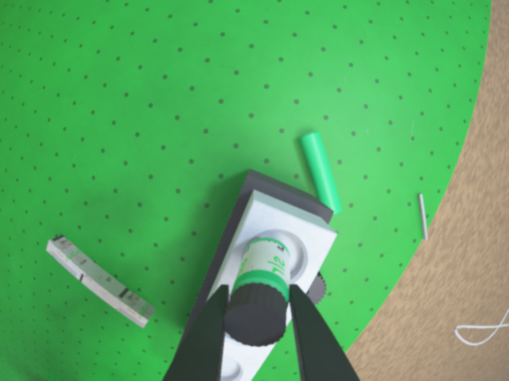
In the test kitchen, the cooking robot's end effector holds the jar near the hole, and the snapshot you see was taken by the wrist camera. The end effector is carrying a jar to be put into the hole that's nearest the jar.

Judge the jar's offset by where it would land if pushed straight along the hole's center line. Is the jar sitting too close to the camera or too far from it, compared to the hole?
Too close

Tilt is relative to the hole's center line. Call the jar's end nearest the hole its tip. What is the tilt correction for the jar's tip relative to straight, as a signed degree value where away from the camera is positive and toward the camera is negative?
+5.7°

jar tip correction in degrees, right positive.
-8.6

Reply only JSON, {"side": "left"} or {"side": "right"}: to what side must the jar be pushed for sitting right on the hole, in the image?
{"side": "right"}

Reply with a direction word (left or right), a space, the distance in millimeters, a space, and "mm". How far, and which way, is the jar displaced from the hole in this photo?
left 3.3 mm

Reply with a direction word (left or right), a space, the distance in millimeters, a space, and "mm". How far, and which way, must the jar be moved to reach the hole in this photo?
right 3.3 mm
